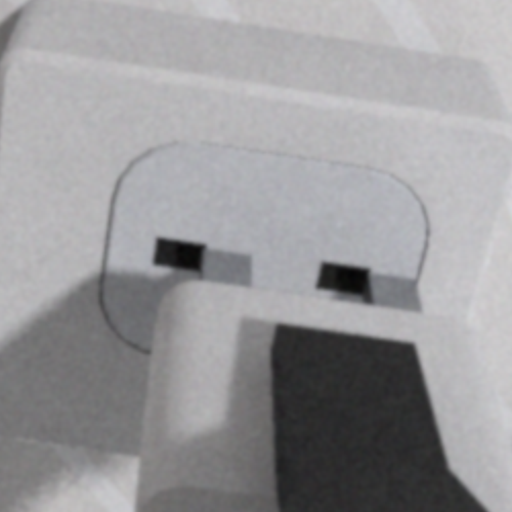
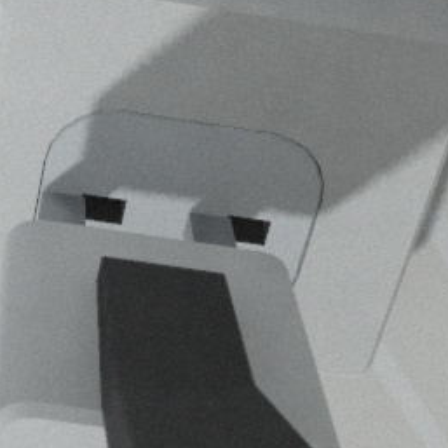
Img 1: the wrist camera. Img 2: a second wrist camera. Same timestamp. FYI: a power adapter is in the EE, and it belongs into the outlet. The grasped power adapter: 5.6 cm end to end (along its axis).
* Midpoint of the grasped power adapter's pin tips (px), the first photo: [307, 274]
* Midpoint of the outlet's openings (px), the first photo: [261, 266]
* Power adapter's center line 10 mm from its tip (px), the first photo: [310, 316]
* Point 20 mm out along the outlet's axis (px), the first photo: [263, 354]
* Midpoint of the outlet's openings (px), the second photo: [174, 219]
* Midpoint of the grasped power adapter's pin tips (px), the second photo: [134, 214]
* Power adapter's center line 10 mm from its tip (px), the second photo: [137, 251]
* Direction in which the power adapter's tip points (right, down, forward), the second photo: [0.02, -0.45, 0.89]
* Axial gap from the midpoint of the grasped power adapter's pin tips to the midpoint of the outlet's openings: 0.2 mm
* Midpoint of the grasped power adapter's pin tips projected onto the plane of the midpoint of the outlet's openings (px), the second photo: [134, 213]
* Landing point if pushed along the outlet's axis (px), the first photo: [307, 274]

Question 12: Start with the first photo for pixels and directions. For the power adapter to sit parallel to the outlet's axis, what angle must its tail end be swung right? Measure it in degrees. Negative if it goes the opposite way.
0

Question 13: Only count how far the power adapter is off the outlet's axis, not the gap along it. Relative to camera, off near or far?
Far

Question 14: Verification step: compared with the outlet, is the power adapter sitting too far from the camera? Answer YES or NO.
YES
